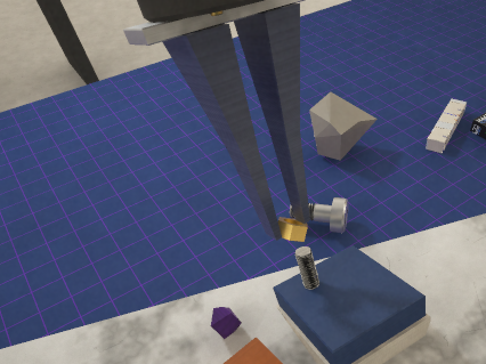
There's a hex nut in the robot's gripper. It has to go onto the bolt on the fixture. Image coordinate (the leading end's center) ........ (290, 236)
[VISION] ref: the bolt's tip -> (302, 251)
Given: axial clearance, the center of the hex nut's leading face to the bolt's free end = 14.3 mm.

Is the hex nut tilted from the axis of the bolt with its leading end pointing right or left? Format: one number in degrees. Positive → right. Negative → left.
-28

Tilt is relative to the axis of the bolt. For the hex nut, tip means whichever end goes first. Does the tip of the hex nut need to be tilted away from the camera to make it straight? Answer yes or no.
yes

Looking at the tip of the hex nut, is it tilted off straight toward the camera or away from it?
Toward

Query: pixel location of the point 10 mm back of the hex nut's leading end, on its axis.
(293, 222)

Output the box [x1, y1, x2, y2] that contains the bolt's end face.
[294, 246, 310, 256]

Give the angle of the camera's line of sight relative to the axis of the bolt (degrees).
56

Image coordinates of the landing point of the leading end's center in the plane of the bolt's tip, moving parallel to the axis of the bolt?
(294, 254)

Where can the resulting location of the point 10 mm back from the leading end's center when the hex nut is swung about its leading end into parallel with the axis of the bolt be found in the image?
(286, 223)
